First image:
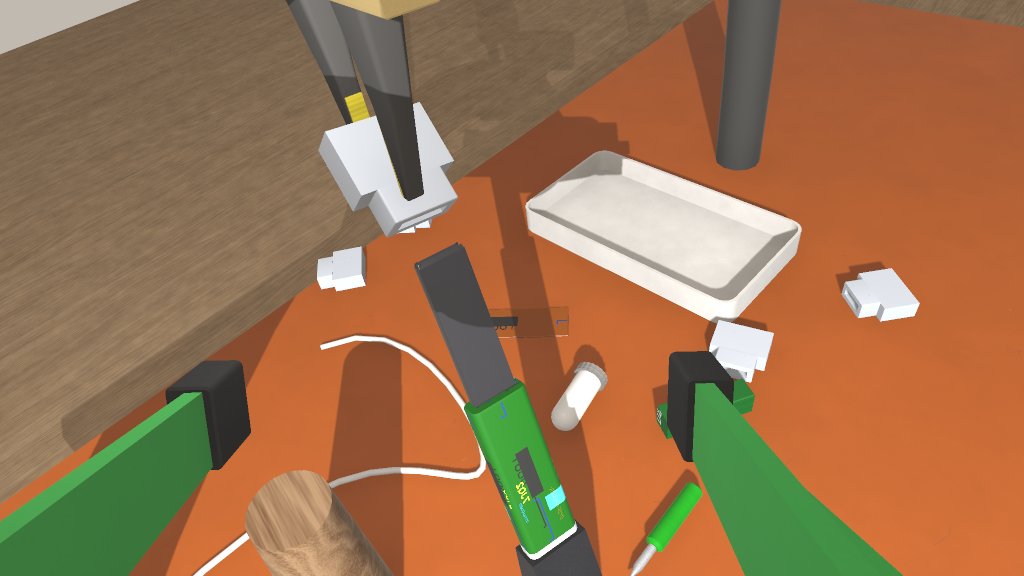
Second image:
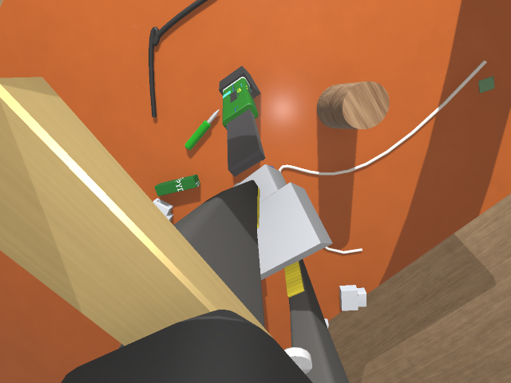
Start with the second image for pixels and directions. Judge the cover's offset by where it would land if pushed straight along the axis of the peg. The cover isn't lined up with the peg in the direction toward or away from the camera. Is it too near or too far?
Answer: Too far

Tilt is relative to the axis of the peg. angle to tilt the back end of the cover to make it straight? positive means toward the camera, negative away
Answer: +27.1°

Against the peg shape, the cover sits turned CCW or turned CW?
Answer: CCW

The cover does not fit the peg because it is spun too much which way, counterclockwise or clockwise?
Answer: counterclockwise

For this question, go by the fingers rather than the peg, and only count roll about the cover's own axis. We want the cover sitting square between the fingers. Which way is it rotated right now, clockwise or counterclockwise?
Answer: Right now it's rotated counterclockwise, by 12.5°.

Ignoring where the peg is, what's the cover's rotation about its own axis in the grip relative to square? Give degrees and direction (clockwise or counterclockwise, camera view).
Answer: 12.5° counterclockwise

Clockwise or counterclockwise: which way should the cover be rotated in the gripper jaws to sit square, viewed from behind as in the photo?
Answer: Clockwise

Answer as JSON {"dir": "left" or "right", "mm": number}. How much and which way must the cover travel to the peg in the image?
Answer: {"dir": "left", "mm": 0.7}

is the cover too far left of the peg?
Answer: no

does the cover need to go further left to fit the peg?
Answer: yes

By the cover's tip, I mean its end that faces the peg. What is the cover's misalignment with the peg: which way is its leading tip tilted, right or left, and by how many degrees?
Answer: Left, 12.7 degrees
